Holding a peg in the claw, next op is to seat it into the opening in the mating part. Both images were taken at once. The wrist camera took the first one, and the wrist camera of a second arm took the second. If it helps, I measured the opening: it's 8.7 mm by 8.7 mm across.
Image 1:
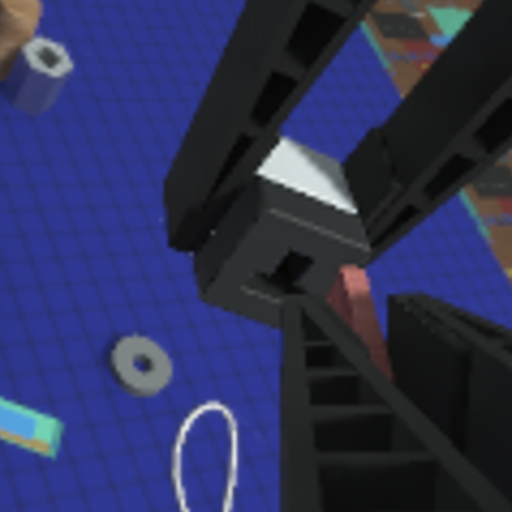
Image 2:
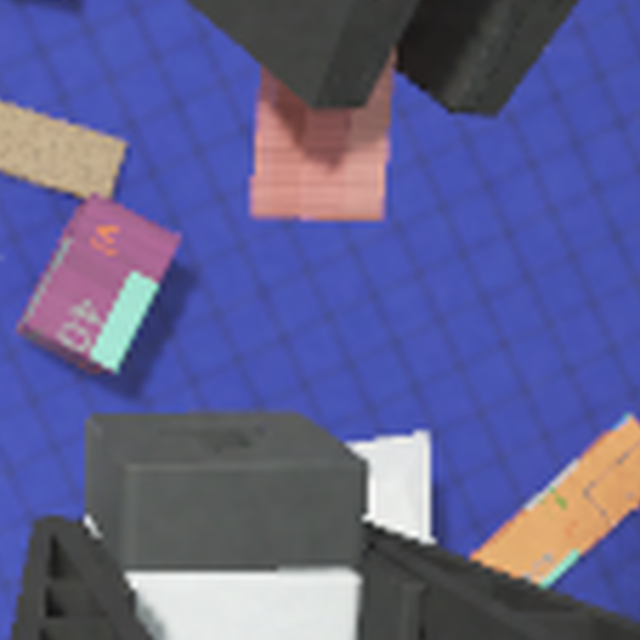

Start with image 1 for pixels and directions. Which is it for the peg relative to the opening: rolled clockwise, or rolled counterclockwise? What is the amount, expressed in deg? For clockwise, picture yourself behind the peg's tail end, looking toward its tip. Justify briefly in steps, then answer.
Across its tip, its midline runs from (312, 284) to (371, 293)
Matched to the opening, that would run from (316, 278) to (367, 299)
So it's rolled about 16° counterclockwise
So: 16° counterclockwise
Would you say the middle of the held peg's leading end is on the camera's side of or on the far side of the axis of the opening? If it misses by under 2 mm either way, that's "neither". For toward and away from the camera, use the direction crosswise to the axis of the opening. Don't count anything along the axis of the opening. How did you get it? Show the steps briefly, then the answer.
Image 1: tip at (342, 289), opening at (285, 277)
Image 2: tip at (329, 219), opening at (219, 435)
Let g be the gap along the axis, d the offset away from image 1's camera, and s the offset to the right in image 1
s ≈ 6.7 mm
In image 1 it looks 3.2 mm out along the axis: 0.66 g + 0.75 d - 0.02 s = 3.2
In image 2 it looks 15.2 mm out along the axis: 0.98 g + 0.11 d - 0.19 s = 15.2
Solving: g = 18.1 mm, d = -11.5 mm
So: camera's side
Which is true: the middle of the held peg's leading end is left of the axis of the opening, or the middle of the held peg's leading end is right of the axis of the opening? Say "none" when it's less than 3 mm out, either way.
right
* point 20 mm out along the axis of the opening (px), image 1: (311, 375)
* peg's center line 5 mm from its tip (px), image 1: (348, 316)
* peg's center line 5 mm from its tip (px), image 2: (334, 144)
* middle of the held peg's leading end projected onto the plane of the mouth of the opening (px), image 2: (311, 474)
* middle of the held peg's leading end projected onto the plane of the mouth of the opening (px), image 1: (313, 203)
